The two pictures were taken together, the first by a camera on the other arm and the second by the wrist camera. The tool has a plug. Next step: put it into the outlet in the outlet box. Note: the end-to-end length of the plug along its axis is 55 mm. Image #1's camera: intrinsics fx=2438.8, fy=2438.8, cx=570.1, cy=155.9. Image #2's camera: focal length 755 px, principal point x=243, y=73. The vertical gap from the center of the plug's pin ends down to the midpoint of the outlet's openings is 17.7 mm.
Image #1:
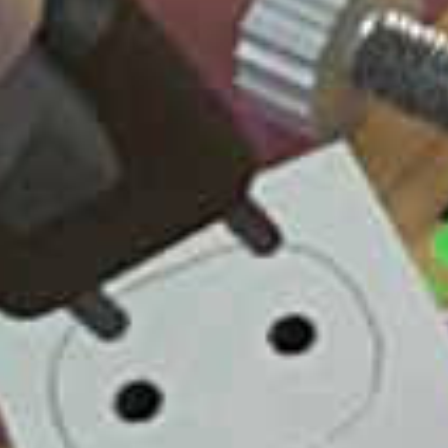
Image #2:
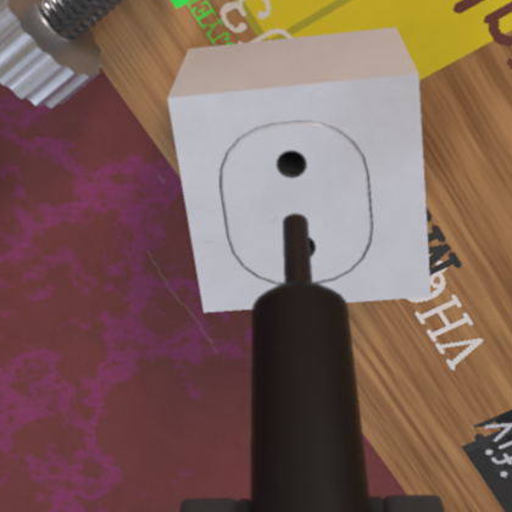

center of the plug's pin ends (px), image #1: x=190, y=284
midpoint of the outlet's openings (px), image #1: x=215, y=367
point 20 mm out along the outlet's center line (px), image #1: x=191, y=272
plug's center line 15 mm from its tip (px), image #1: x=131, y=226
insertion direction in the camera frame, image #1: [0.02, 0.58, 0.81]
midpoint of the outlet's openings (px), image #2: x=296, y=206
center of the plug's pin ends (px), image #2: x=296, y=257
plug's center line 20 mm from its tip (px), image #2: x=301, y=355
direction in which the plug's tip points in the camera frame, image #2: [0.02, -0.59, 0.81]
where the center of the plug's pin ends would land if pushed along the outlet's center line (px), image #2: x=296, y=208
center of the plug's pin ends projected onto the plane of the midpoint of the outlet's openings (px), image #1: x=212, y=368
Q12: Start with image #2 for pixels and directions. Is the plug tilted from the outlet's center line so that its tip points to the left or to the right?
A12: left
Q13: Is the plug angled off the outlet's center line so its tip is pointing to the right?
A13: no
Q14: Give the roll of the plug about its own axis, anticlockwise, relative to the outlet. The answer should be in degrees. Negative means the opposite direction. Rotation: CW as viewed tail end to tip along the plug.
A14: -4
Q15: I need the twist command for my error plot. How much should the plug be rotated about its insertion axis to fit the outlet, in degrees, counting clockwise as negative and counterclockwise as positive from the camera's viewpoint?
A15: 4°
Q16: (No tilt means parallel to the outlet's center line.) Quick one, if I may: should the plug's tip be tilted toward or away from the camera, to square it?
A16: Away
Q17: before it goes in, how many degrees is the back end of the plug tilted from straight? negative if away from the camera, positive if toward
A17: -17°
